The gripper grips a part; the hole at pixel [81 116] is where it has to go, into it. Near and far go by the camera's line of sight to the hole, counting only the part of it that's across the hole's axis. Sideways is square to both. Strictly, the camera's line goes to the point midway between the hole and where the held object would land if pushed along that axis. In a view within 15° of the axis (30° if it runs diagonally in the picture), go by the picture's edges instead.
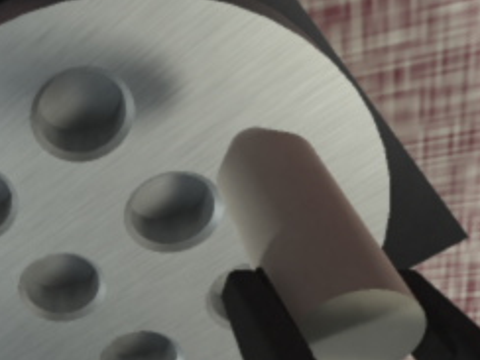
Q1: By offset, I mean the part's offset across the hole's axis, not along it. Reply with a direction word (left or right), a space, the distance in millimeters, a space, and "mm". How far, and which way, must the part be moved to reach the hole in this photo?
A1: left 36.6 mm
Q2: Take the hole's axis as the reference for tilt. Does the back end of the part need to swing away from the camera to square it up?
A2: No
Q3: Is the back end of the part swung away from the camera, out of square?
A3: Yes
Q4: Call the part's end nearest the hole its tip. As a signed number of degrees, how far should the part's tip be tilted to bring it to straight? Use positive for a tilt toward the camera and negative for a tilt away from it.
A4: -3°
